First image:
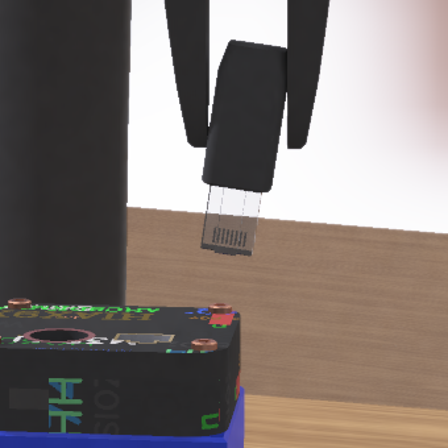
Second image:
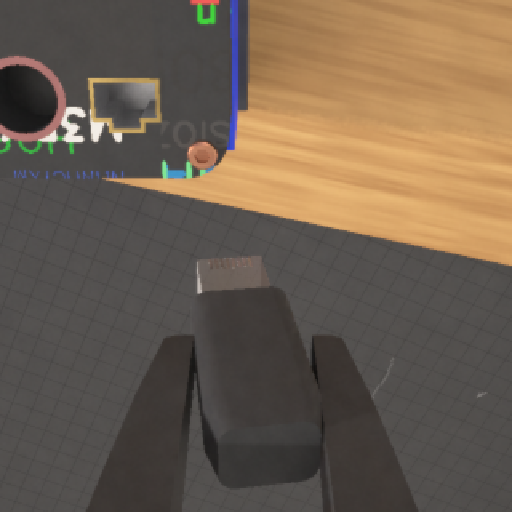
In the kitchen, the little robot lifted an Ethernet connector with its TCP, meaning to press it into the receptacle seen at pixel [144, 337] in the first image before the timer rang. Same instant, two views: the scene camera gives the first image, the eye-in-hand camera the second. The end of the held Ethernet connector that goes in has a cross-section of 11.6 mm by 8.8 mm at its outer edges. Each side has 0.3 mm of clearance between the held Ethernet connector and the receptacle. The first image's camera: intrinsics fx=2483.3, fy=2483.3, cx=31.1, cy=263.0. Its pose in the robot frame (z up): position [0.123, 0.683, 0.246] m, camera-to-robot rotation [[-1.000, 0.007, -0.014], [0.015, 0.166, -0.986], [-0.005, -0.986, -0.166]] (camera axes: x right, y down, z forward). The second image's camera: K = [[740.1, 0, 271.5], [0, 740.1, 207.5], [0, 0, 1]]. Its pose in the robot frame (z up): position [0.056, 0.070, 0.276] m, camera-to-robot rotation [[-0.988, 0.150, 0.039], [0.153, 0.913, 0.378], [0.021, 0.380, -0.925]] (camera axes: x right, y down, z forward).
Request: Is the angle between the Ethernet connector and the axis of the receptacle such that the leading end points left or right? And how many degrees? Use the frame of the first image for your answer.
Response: Left, 8°

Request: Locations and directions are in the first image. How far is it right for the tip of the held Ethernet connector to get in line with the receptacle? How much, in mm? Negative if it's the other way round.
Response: -19

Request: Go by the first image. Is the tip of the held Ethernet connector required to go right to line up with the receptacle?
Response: No

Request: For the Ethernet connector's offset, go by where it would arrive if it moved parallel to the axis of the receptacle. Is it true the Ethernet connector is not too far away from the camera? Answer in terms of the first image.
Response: Yes

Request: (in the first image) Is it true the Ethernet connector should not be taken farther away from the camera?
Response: No

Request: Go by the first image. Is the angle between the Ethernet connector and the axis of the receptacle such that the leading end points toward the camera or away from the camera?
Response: Away

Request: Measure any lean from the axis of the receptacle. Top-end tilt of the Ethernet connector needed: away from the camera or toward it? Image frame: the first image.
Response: The top end needs tilting 3° away from the camera.

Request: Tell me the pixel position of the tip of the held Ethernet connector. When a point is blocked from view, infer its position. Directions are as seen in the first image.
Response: [226, 249]

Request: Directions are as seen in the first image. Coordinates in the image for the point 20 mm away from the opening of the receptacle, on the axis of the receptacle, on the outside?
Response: [144, 255]

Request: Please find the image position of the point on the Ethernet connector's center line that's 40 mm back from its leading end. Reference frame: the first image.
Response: [253, 75]

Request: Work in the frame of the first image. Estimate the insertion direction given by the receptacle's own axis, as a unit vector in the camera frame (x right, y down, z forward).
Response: [0.00, 0.99, 0.17]

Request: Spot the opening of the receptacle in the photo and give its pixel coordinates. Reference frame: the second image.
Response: [125, 100]

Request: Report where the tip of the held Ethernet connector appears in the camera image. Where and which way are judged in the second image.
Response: [229, 273]

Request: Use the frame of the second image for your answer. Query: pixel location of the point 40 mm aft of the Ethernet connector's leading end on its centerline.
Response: [261, 419]

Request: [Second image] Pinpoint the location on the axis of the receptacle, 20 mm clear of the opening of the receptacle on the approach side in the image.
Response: [106, 128]

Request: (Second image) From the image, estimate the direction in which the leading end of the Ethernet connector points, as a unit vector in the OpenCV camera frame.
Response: [-0.16, -0.41, 0.90]

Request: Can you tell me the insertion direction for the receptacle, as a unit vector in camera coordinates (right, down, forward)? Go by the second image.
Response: [-0.02, -0.38, 0.92]

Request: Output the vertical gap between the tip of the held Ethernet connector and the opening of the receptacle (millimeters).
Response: 26 mm

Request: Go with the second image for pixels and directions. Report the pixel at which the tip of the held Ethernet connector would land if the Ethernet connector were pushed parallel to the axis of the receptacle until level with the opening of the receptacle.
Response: [233, 217]

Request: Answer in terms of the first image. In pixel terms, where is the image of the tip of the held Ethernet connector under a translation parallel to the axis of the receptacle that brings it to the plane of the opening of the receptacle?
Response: [225, 361]
